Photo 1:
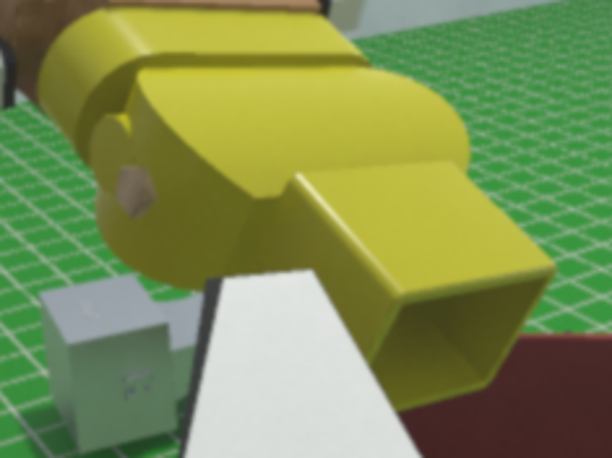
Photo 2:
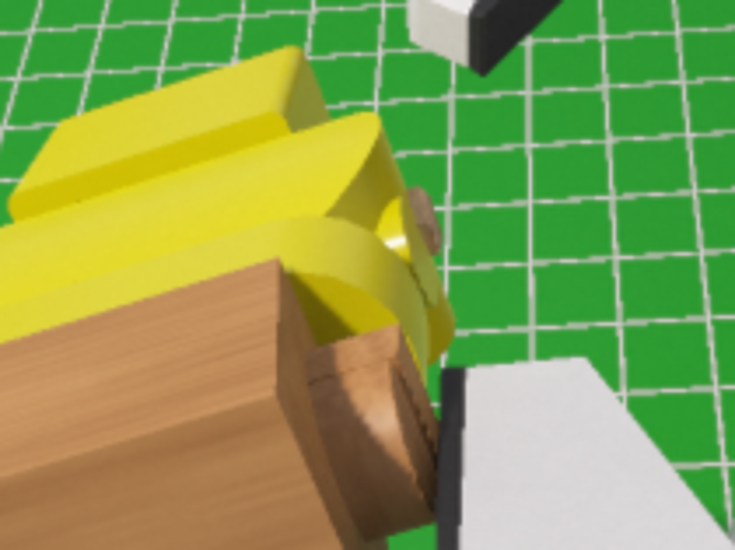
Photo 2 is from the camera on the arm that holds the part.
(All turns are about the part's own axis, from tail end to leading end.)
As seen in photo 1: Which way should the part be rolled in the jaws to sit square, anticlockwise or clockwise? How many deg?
anticlockwise, 13°
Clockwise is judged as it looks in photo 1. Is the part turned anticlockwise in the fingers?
no
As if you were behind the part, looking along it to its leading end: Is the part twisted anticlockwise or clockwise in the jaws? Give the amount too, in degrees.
anticlockwise, 13°
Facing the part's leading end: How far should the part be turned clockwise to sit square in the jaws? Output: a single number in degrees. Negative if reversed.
-13
